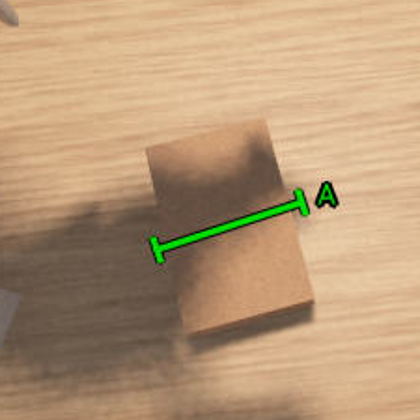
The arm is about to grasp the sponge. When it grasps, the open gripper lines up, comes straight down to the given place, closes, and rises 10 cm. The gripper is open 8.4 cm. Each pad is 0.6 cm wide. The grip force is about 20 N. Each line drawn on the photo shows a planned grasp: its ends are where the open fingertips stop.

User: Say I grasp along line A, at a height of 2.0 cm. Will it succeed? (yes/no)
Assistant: yes
